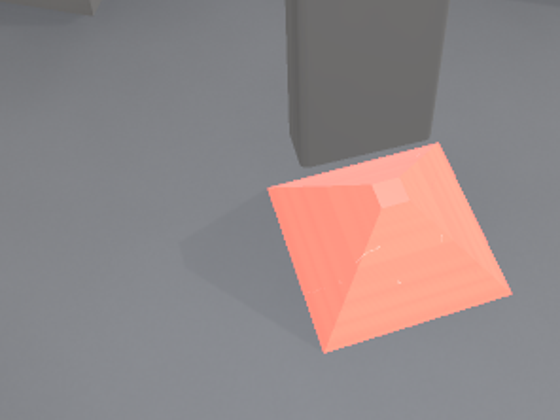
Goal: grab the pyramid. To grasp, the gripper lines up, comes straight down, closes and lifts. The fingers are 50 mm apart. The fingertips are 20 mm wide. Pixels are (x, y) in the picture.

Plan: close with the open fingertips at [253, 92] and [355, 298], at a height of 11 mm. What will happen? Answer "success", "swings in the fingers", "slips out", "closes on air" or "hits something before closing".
slips out
